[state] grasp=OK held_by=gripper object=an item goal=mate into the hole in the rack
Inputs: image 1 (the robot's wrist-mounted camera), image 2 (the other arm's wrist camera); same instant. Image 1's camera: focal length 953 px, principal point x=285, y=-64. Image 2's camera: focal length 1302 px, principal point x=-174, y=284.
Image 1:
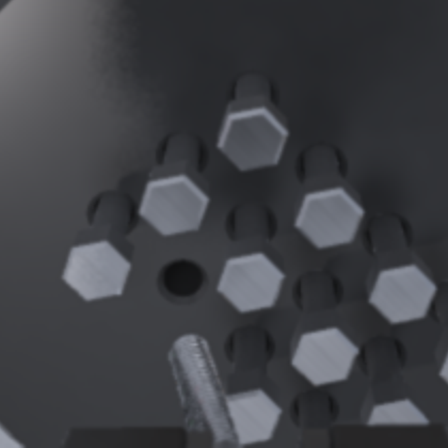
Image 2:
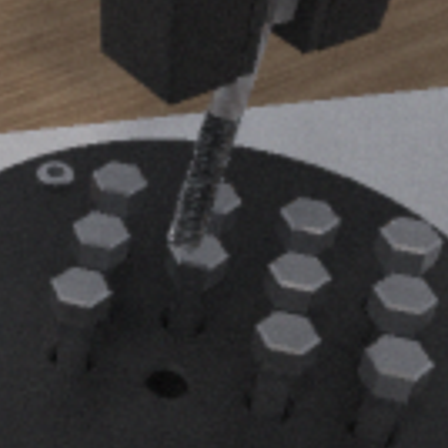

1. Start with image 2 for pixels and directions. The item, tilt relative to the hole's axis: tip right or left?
left
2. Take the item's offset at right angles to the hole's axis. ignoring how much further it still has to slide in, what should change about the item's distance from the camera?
make it closer
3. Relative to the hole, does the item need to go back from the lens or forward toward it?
Forward toward the lens, 4.1 mm.
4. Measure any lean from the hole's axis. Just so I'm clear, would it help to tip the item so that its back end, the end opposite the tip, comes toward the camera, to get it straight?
Yes
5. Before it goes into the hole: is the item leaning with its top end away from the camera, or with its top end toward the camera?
away
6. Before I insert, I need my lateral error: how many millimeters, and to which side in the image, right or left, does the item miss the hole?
1.3 mm, left
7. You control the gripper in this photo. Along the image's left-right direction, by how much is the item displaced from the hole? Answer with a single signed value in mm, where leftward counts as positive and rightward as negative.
+1.3 mm
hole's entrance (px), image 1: x=182, y=282
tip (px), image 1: x=188, y=352
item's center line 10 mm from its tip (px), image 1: x=207, y=413
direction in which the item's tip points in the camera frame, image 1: [-0.26, -0.12, 0.96]
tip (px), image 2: x=183, y=243
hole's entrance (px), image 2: x=167, y=380
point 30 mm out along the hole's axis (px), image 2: x=206, y=187
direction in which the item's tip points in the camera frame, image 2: [-0.12, 0.84, 0.53]
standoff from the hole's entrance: 18.4 mm
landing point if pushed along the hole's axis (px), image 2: x=162, y=355
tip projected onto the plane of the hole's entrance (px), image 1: x=199, y=252
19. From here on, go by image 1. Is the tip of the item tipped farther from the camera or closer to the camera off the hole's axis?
farther
